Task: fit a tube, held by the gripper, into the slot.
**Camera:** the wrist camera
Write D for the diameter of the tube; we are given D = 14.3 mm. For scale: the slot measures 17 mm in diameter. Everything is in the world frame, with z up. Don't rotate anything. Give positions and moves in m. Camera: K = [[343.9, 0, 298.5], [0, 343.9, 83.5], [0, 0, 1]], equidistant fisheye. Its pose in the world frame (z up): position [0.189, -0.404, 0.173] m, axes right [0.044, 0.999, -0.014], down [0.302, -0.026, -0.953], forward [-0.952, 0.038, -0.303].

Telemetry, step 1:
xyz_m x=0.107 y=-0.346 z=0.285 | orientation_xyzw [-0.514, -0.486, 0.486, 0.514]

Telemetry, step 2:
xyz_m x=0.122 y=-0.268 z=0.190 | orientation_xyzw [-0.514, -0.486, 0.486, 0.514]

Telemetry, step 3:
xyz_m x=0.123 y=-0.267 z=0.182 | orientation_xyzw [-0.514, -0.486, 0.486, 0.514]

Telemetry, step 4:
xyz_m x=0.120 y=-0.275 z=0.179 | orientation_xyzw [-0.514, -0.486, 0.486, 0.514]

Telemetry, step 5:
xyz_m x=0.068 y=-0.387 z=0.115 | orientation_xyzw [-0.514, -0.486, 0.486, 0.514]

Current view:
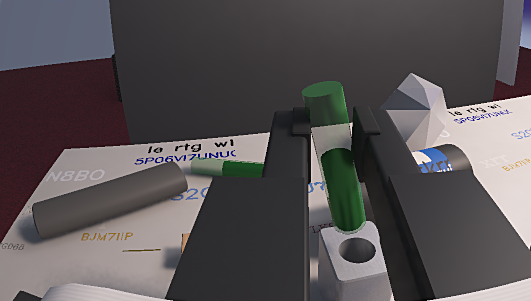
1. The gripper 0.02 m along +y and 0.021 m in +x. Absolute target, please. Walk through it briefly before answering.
Now at x=0.068 y=-0.387 z=0.115
Move by x=0.021 y=0.020 z=0.000
x: 0.068 + 0.021 = 0.089
y: -0.387 + 0.020 = -0.367
z: 0.115 + 0.000 = 0.115
Answer: x=0.089 y=-0.367 z=0.115

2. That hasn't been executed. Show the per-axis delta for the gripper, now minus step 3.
x=-0.055 y=-0.120 z=-0.067

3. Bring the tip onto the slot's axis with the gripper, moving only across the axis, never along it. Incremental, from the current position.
x=0.003 y=0.004 z=0.000
